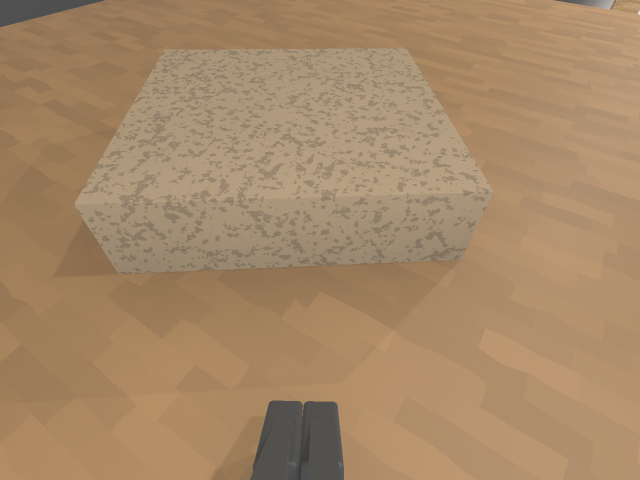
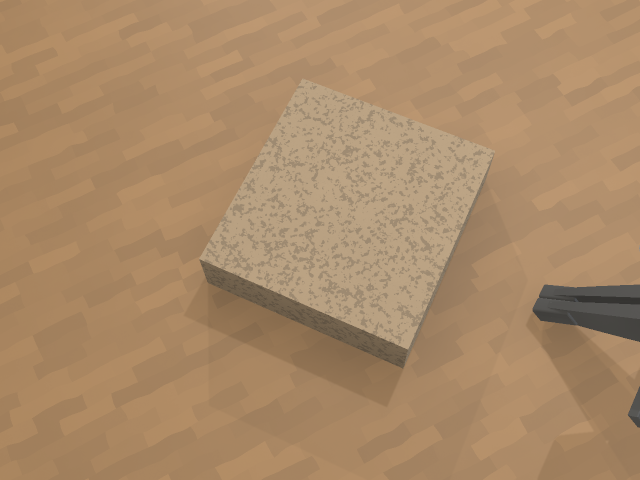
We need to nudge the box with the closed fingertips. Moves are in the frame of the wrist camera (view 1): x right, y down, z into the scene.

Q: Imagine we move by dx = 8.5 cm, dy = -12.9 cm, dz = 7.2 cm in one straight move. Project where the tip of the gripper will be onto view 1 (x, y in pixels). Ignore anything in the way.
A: [478, 90]

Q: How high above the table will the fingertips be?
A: 4.2 cm

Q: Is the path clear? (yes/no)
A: no

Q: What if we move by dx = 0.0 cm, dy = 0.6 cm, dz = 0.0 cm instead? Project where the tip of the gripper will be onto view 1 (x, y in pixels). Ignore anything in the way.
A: [302, 439]
